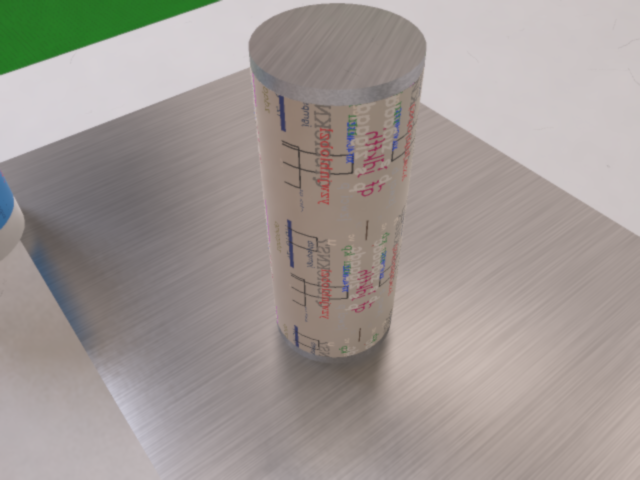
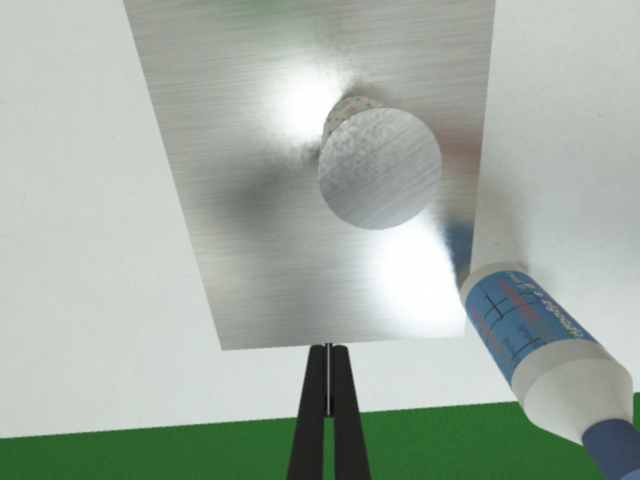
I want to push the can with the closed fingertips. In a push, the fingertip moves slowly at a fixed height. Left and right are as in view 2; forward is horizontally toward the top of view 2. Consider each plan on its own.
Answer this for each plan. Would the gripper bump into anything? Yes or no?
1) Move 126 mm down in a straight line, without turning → No
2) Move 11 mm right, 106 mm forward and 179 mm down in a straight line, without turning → Yes
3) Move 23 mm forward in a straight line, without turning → No
